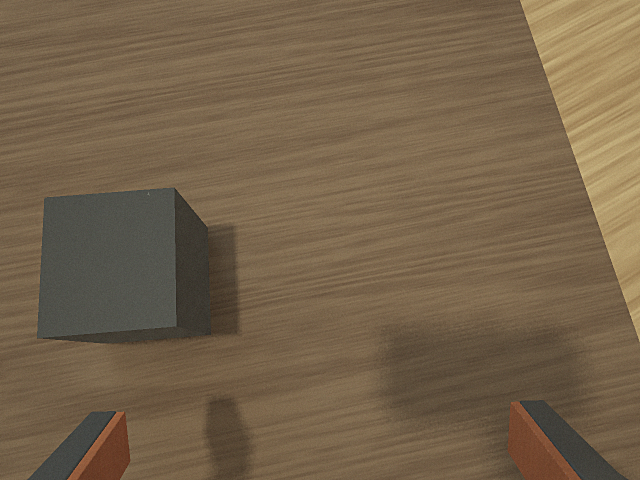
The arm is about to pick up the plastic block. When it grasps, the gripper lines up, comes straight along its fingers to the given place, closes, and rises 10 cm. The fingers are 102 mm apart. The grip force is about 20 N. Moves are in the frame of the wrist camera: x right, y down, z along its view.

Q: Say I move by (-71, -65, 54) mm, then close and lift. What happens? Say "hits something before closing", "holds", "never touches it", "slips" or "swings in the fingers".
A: holds

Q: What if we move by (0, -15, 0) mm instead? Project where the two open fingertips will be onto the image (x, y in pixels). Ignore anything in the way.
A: (128, 379) and (508, 370)
